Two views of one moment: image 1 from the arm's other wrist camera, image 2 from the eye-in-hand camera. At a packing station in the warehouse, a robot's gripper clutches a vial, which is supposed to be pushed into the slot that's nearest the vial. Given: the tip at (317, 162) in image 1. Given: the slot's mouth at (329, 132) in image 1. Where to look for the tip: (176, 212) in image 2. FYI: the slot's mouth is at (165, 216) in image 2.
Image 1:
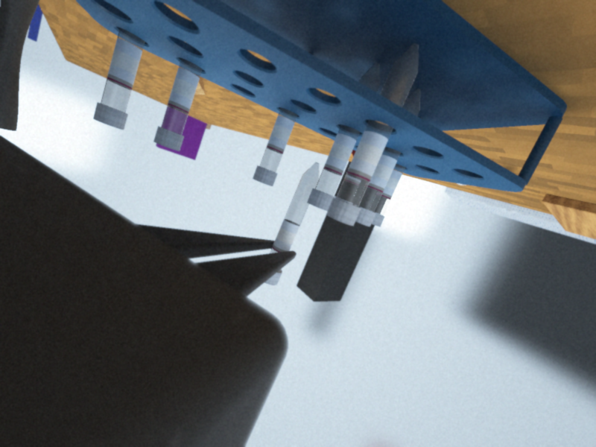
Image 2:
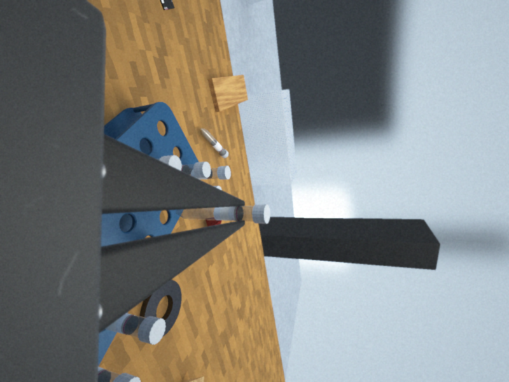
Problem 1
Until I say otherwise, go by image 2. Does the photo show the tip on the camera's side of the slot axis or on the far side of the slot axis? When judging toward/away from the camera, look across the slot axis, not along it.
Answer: camera's side
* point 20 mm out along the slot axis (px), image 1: (317, 162)
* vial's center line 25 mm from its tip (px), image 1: (301, 200)
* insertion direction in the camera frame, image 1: [0.37, -0.92, -0.16]
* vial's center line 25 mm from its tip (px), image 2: (201, 212)
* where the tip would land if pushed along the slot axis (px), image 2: (156, 212)
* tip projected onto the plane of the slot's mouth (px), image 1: (330, 129)
